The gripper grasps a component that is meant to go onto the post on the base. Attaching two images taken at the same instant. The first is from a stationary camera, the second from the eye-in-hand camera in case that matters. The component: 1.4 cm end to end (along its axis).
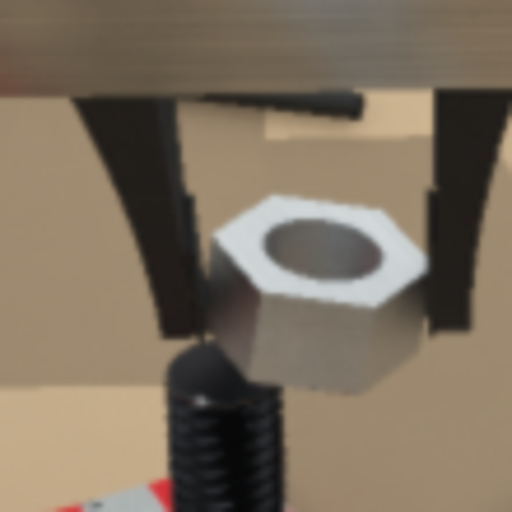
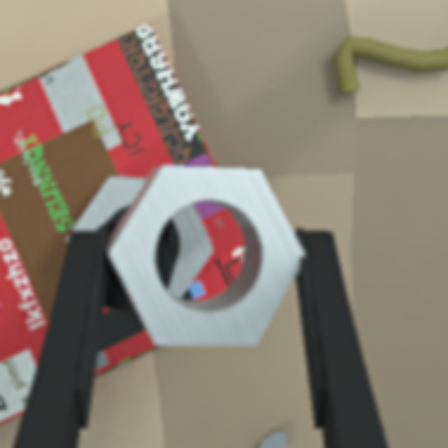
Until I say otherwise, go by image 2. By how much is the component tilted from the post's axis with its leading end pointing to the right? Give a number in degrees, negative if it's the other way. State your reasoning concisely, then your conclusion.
Leading end at (195, 249)
10 mm back along its center line: (205, 253)
If it were straight, that would be at (194, 256)
The difference has a component of 10.6 px to the right
At about 6.58 px/mm, that's 10.6 / 6.58 = 1.6 mm
Its rear end leans asin(1.6 / 10) = 9° that way, so its leading end points to the left
Final answer: -9
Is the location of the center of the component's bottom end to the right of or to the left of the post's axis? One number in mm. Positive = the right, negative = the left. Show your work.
Leading end at (195, 249), post at (126, 265)
Gap along the axis ≈ 2.5 mm
Pushed straight on, it lands at (195, 247)
Its miss has a component of 69.0 px to the right
Scale that way ≈ 6.05 px/mm
Offset = 69.0 / 6.05 = 11.4 mm
Final answer: 11.4
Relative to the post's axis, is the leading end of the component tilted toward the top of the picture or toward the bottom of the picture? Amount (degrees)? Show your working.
Leading end at (195, 249)
10 mm back along its center line: (205, 253)
If it were straight, that would be at (194, 256)
The difference has a component of 3.1 px toward the top of the picture
At about 6.73 px/mm, that's 3.1 / 6.73 = 0.5 mm
Its rear end leans asin(0.5 / 10) = 3° that way, so its leading end points toward the bottom of the picture
Final answer: down, 3 degrees
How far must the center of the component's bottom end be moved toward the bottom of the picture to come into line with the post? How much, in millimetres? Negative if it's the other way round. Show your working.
Leading end at (195, 249), post at (126, 265)
Gap along the axis ≈ 2.5 mm
Pushed straight on, it lands at (195, 247)
Its miss has a component of 17.5 px toward the top of the picture
Scale that way ≈ 6.17 px/mm
Offset = 17.5 / 6.17 = 2.8 mm
Final answer: 2.8
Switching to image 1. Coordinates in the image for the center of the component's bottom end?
(308, 339)
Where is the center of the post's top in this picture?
(223, 369)
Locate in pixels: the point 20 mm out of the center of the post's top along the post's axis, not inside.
(217, 239)
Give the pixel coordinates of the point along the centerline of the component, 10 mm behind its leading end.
(319, 273)
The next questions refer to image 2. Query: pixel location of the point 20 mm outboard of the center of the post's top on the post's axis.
(114, 283)
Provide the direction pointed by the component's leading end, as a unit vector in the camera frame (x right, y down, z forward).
[-0.18, 0.16, 0.97]
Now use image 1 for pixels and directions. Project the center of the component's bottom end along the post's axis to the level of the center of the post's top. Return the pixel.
(309, 355)
